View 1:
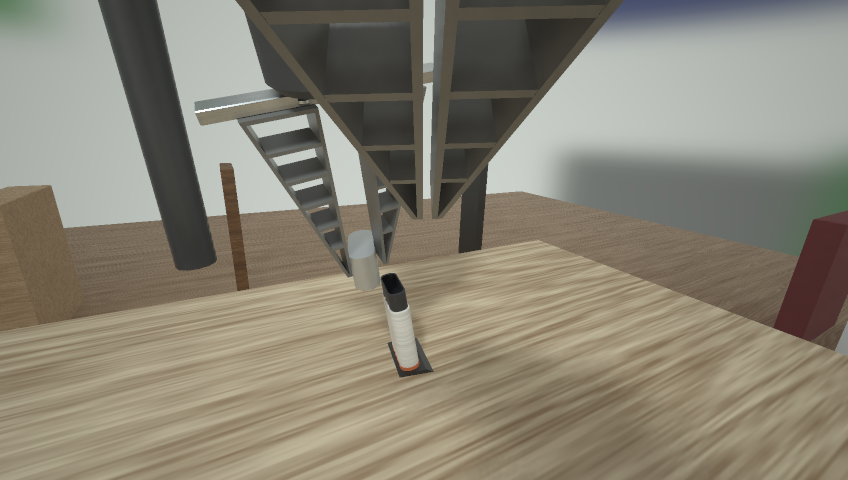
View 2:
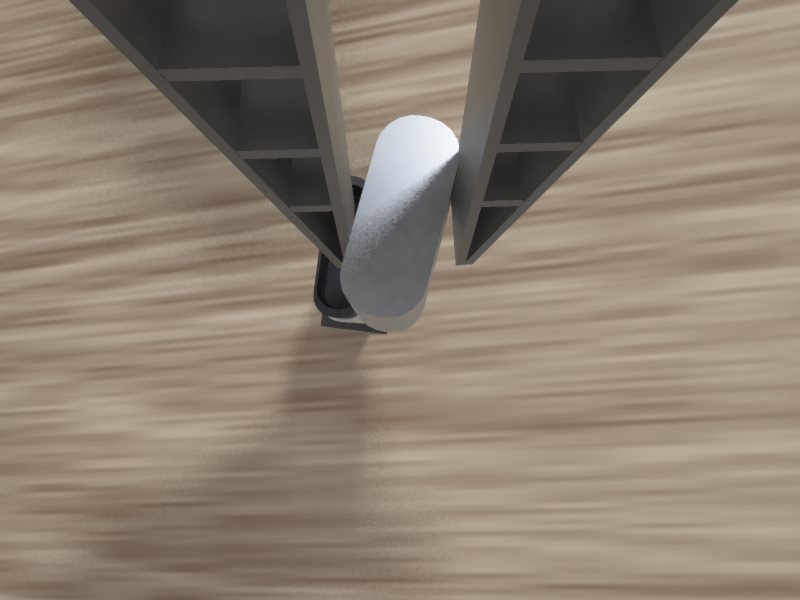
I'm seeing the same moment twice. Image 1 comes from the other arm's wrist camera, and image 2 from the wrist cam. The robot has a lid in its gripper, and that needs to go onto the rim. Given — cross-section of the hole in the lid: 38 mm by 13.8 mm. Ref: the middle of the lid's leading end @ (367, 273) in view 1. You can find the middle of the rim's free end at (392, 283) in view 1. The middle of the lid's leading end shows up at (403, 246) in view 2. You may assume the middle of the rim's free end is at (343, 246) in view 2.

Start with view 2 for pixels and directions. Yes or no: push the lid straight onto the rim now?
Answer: No. Tilt the lid's back end 7° down in the image, pivoting on its leading end. Roll it 7° counterclockwise, as seen from its back end. Move the lid 15.6 mm left and 1.7 mm up in the image. Then push it straight on.
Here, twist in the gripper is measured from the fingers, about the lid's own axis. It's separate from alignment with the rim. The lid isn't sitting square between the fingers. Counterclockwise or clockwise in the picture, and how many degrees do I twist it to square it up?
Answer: Counterclockwise, 16°
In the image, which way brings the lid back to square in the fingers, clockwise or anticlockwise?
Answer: anticlockwise
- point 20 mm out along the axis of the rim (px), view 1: (387, 257)
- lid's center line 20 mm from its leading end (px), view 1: (361, 248)
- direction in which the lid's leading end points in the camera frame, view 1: [0.10, 0.88, 0.46]
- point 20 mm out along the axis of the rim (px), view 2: (330, 233)
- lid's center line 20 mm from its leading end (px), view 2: (401, 219)
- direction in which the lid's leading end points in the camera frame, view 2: [0.02, 0.17, 0.99]
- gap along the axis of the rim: 12.0 mm
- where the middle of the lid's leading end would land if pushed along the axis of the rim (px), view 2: (404, 252)
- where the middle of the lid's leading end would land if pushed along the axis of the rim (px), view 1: (370, 289)
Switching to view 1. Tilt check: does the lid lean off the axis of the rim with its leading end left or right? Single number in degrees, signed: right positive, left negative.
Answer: -1
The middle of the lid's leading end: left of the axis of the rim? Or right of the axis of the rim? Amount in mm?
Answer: left, 15.6 mm
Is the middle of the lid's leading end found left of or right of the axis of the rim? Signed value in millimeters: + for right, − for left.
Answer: -15.6
